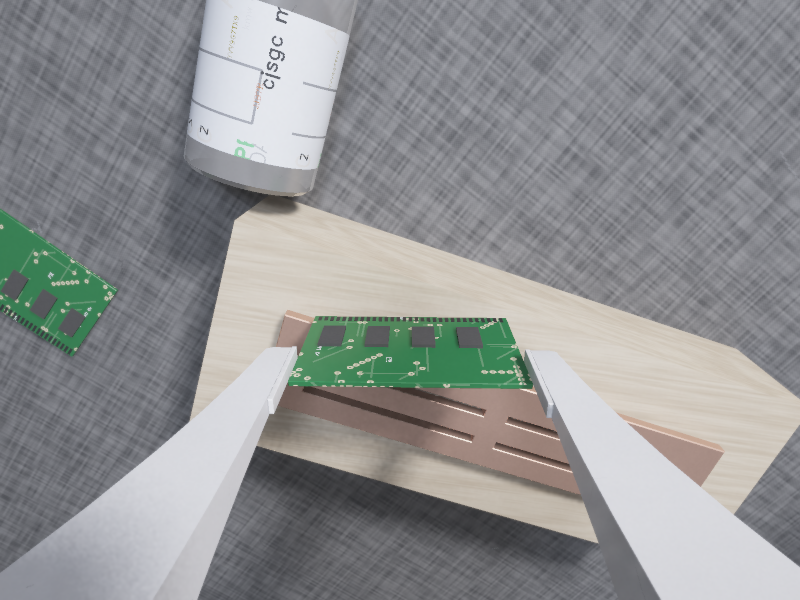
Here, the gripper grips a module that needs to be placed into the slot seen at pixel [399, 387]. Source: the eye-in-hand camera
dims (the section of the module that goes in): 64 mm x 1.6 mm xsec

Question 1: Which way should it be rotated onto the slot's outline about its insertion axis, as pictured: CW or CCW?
CW

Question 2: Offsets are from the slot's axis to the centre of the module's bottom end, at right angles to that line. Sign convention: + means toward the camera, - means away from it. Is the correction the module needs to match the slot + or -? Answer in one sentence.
The correction is -.

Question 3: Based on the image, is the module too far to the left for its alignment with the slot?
No
